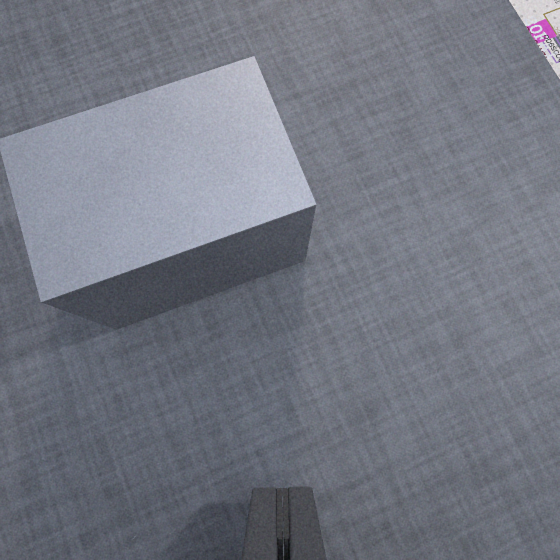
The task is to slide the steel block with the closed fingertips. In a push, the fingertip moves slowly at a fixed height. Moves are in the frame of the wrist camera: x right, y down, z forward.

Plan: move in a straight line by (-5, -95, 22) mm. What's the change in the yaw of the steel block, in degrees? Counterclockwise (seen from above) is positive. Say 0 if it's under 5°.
33

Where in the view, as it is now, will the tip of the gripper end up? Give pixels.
(268, 181)

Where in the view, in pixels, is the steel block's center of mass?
(176, 210)
